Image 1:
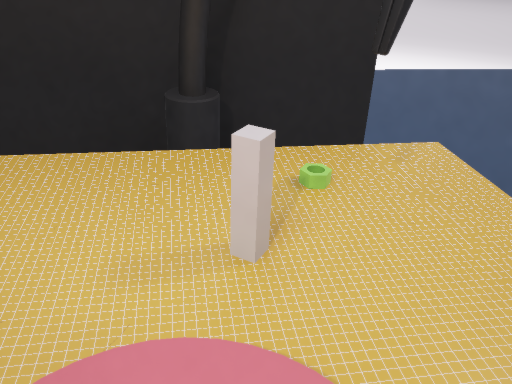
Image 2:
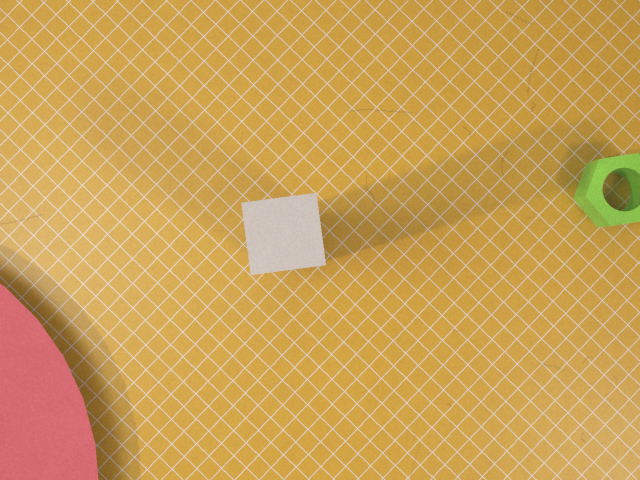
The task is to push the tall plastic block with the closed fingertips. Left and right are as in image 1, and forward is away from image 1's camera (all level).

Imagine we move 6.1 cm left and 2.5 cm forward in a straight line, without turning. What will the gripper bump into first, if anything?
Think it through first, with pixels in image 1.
Path of the gripper's tip: (378, 54) to (282, 42)
Height above the table: 18.2 cm to 18.2 cm
Nothing is in the way.
Answer: Nothing
